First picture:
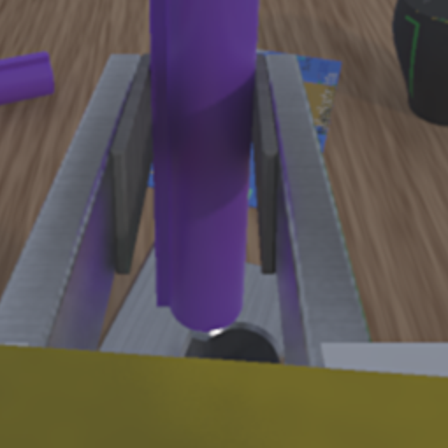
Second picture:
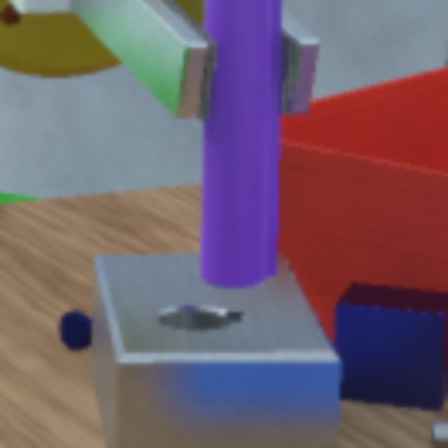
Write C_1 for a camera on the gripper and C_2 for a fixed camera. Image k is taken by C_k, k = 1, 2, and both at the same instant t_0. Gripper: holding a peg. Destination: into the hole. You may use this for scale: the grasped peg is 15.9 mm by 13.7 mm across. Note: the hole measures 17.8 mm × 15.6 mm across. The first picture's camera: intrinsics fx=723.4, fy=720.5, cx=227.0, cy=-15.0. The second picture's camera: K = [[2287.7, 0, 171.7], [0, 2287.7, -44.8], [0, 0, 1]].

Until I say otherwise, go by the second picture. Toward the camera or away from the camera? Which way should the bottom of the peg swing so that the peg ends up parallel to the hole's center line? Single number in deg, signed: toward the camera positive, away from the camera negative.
0
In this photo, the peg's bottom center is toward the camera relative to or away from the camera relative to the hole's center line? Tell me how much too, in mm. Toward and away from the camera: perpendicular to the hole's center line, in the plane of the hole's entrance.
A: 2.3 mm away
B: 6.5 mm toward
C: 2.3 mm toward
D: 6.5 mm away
C
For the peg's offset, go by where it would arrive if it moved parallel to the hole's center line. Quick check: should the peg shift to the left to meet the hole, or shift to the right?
It should shift to the left.
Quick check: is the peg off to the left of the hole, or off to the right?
It's off to the right.
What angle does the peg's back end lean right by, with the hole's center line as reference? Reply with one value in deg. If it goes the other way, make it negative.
-1
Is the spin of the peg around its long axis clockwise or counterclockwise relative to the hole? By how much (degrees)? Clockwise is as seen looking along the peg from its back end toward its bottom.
counterclockwise, 18 degrees
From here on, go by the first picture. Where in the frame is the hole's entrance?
(238, 361)
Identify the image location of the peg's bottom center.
(206, 302)
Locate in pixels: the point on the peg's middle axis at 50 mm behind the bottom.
(210, 75)
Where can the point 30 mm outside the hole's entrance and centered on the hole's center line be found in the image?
(242, 240)
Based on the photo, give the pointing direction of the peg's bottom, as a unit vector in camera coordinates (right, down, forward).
[-0.03, 0.90, 0.44]
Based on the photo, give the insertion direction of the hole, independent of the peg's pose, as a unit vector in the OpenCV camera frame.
[-0.02, 0.90, 0.44]
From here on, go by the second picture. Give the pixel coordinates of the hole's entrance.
(195, 317)
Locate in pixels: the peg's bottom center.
(233, 279)
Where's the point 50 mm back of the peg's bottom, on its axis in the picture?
(237, 41)
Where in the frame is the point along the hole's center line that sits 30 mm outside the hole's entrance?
(198, 177)
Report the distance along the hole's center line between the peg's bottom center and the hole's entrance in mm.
9.1 mm
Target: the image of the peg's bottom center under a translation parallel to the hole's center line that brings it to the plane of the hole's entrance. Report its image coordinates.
(232, 322)
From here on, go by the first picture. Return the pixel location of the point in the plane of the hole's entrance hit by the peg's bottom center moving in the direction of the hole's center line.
(205, 336)
